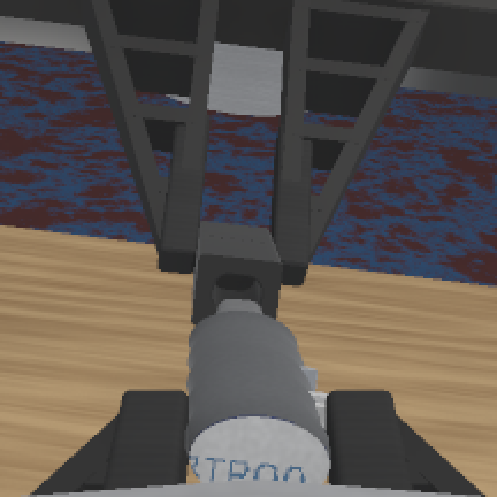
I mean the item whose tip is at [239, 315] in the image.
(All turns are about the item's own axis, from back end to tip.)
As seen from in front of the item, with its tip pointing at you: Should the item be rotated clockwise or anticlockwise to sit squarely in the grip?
clockwise
